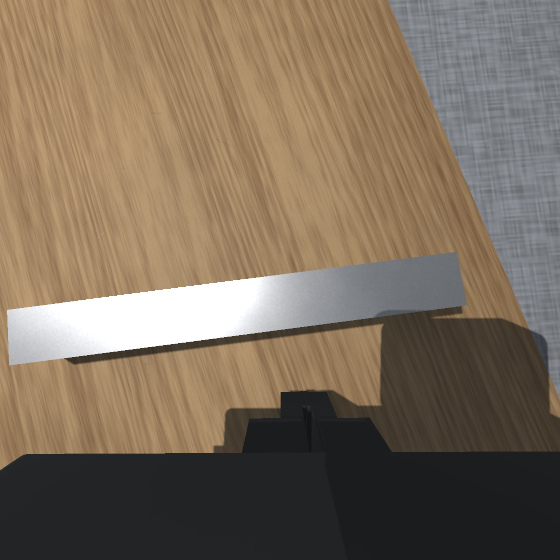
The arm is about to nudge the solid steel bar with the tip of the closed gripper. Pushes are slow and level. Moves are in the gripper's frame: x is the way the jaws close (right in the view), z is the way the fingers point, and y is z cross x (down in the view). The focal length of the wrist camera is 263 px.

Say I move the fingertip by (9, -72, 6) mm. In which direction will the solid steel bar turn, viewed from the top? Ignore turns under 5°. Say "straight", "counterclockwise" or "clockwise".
counterclockwise
